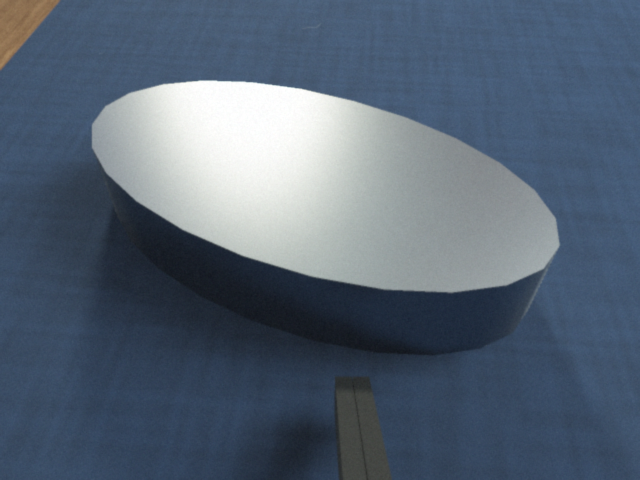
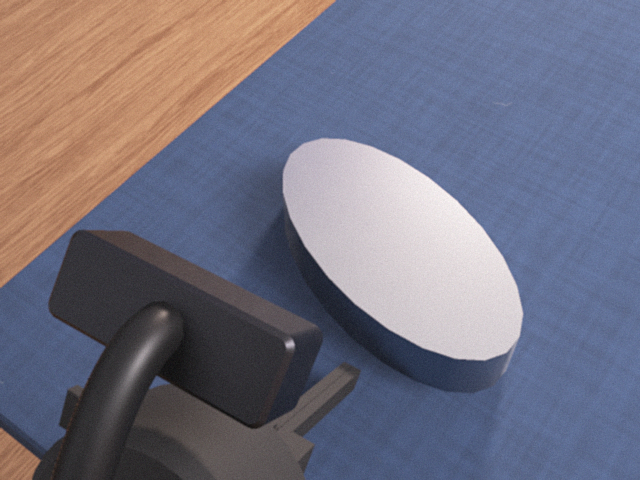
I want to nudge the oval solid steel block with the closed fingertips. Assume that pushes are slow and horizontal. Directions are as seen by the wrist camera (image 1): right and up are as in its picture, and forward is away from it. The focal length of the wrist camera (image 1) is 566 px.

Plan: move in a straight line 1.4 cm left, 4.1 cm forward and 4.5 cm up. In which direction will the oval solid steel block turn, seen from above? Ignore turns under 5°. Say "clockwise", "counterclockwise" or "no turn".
no turn
